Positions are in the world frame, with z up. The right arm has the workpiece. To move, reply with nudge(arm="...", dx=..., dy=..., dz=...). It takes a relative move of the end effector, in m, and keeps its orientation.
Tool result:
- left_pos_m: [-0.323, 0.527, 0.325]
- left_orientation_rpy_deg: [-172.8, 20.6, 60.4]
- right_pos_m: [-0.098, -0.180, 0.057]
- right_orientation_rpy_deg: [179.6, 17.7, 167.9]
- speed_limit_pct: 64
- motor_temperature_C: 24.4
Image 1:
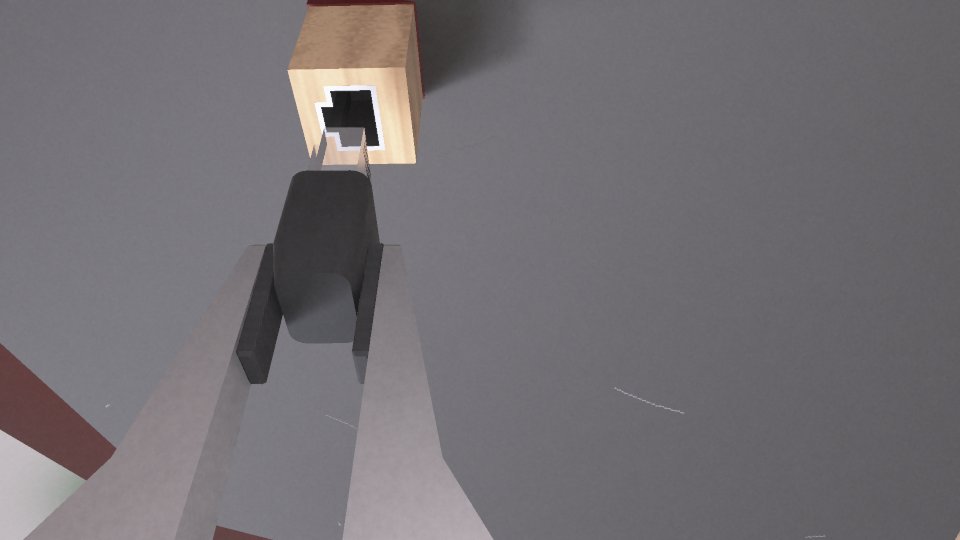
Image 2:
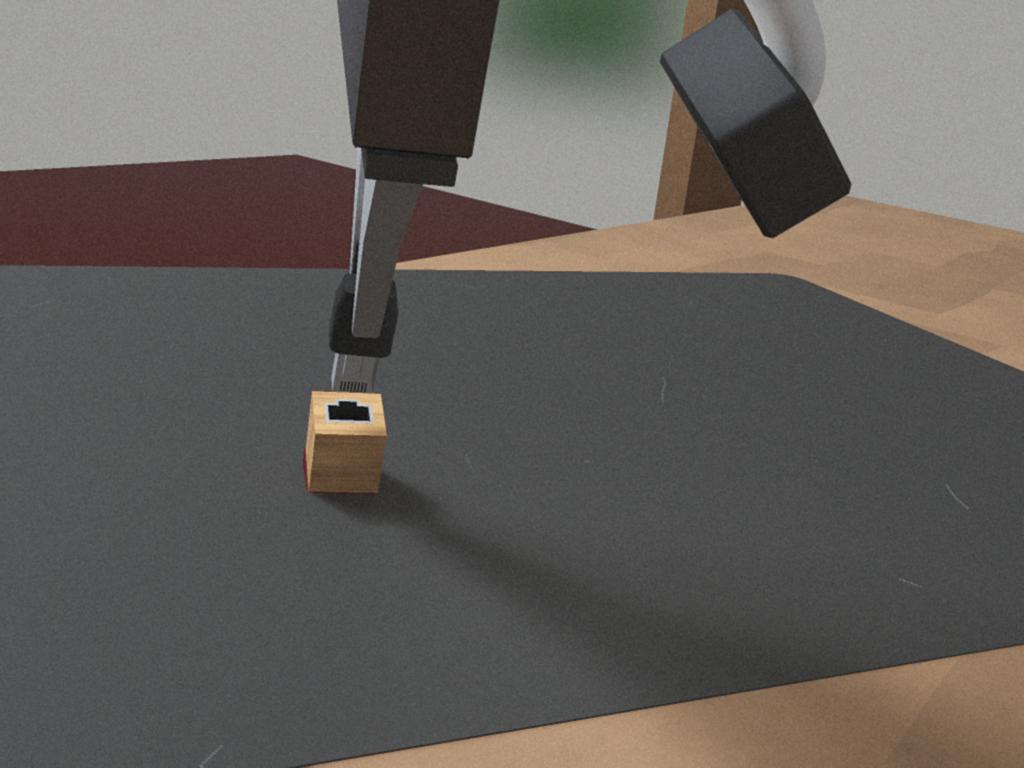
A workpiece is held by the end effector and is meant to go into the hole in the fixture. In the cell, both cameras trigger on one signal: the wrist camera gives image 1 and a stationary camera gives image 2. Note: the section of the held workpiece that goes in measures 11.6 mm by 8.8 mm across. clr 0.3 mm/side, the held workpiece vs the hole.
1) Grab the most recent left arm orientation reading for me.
[-172.8, 20.6, 60.4]
